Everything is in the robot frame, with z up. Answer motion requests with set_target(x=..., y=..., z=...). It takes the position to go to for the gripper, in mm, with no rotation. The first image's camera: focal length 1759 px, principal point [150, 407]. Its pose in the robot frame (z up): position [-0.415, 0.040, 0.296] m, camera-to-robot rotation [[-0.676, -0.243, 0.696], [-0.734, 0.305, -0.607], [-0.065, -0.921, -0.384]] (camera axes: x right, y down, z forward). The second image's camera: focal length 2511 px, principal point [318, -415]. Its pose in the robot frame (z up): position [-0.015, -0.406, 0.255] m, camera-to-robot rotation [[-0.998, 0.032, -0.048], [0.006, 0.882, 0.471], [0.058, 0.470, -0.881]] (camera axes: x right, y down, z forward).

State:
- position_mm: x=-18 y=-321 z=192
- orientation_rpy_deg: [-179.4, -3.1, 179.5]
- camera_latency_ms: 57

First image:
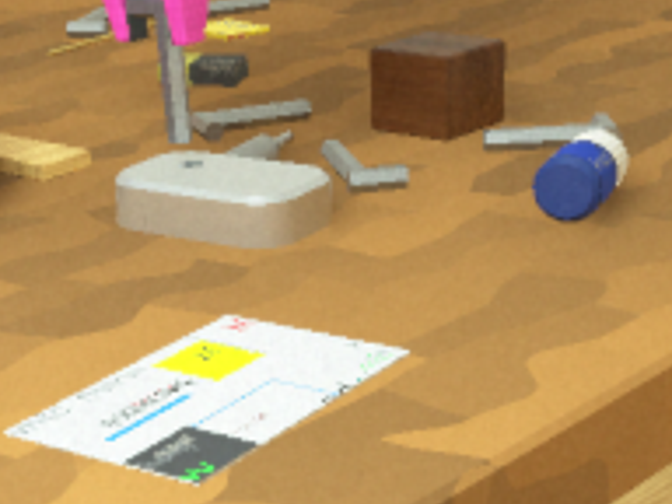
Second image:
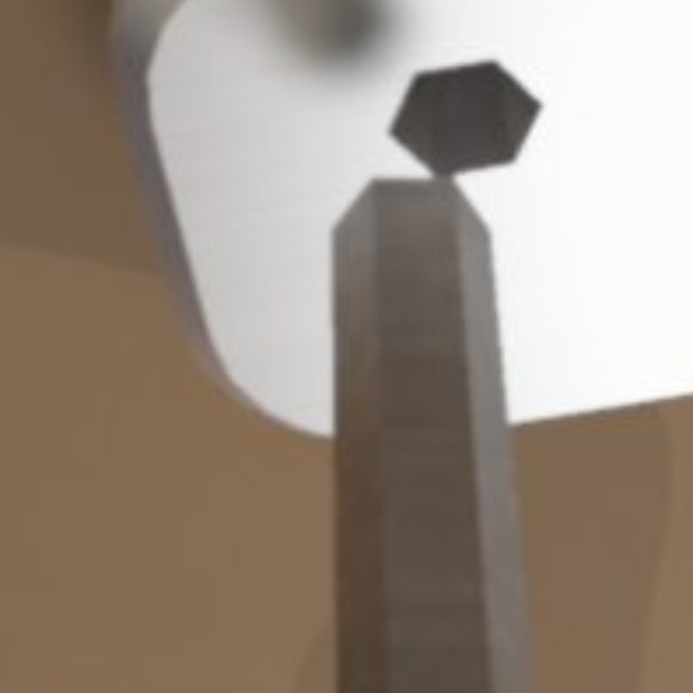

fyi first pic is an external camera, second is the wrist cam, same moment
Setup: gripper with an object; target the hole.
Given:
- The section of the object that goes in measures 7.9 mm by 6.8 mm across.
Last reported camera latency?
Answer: 57 ms
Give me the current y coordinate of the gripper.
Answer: -321
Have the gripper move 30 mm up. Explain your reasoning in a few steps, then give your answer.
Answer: Now at x=-18 y=-321 z=192
Move by x=0 y=0 z=30
x: -18 + 0 = -18
y: -321 + 0 = -321
z: 192 + 30 = 222
Answer: set_target(x=-18, y=-321, z=222)
